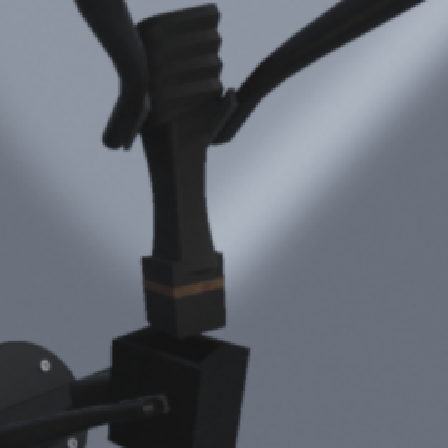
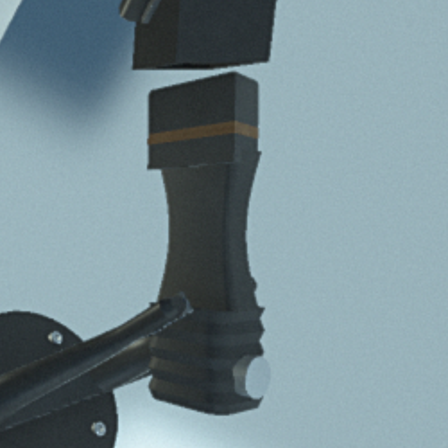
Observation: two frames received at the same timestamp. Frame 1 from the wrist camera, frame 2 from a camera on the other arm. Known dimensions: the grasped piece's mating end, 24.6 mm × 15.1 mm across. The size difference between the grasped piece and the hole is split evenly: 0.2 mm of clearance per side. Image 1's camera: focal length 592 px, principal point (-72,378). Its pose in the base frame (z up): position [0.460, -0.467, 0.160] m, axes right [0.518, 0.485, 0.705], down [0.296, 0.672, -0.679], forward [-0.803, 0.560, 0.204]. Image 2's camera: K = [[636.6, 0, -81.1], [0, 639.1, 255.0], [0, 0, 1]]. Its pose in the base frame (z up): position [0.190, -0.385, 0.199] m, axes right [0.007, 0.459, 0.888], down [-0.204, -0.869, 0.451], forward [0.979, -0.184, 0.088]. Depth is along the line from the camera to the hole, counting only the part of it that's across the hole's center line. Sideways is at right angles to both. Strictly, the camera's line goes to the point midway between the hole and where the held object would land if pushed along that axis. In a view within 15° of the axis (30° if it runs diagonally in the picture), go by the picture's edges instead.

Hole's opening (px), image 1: (177,343)
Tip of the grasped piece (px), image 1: (186,326)
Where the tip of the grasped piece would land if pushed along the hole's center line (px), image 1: (185,339)
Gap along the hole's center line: 4 mm
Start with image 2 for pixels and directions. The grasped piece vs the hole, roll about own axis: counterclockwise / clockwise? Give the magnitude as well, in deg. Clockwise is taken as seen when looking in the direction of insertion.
30.5° clockwise
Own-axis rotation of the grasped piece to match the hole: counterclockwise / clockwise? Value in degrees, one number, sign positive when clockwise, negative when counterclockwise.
-30.5
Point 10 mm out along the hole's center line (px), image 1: (180,311)
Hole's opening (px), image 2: (194,66)
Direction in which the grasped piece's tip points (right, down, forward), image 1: [0.18, 0.95, 0.27]
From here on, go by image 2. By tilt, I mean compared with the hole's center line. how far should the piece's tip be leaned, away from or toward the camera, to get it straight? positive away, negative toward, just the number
-9.5°
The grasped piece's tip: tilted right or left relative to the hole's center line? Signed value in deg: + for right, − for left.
-4.2
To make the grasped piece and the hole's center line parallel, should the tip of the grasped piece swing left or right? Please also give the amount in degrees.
4.2° right
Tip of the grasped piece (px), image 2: (208,84)
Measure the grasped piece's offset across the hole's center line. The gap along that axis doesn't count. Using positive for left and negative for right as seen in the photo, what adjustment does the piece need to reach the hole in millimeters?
+4 mm
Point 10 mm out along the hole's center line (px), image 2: (190,107)
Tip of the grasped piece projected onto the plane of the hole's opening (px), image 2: (210,66)
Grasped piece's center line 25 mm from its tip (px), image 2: (207,184)
